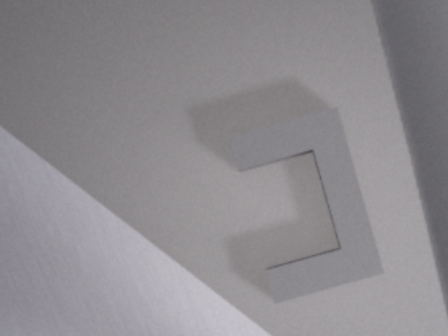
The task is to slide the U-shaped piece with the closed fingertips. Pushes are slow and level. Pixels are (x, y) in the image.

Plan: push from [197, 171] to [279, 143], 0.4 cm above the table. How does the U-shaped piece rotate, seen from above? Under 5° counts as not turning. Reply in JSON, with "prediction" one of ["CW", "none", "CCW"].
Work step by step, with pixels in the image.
In the image, it goes mostly right.
The center of mass is at [317, 202].
The push's line passes above the center of mass.
Pushing right, above the center of mass, turns it clockwise.
Answer: {"prediction": "CW"}
